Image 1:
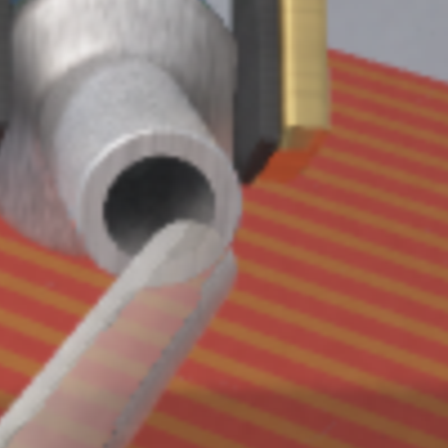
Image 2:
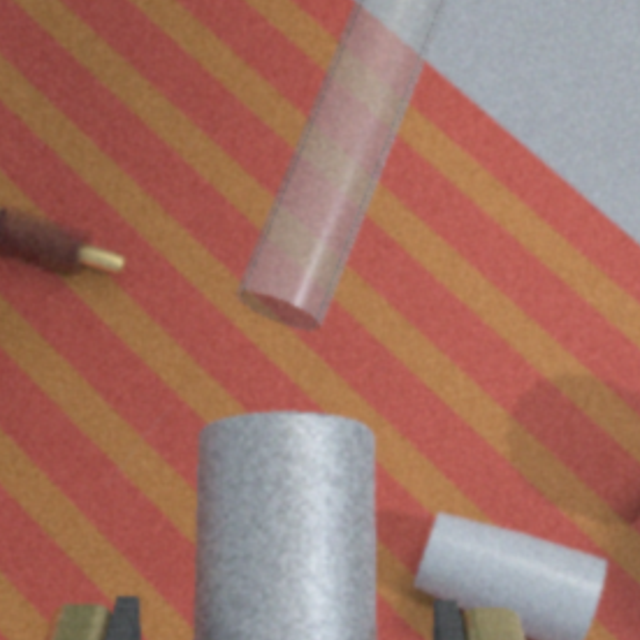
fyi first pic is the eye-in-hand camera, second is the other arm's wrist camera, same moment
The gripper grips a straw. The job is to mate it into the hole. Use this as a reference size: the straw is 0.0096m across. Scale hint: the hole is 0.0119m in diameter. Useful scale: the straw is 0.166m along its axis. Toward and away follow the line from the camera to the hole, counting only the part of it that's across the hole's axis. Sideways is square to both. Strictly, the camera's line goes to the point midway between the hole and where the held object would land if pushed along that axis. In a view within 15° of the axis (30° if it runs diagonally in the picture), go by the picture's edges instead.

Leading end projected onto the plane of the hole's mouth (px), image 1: [166, 226]
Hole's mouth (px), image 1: [159, 209]
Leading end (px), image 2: [278, 310]
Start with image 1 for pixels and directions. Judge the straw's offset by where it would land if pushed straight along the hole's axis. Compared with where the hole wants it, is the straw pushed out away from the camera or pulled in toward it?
Pushed out
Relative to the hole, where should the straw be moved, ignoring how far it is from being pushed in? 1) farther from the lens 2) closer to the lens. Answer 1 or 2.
2
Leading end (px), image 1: [189, 267]
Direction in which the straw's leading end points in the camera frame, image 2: [-0.35, 0.90, -0.27]
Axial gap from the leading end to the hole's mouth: 13.6 mm
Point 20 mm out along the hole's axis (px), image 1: [192, 269]
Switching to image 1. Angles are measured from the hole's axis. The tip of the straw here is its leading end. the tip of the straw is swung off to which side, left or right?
right
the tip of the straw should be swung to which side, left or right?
left
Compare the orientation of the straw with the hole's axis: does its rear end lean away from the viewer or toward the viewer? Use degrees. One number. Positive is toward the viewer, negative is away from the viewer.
13
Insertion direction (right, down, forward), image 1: [-0.05, -0.32, 0.95]
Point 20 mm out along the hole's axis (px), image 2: [287, 247]
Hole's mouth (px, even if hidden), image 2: [286, 432]
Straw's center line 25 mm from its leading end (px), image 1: [140, 333]
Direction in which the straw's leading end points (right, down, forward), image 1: [0.30, -0.24, 0.92]
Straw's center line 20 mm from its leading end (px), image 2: [344, 145]
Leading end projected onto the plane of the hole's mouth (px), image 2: [276, 436]
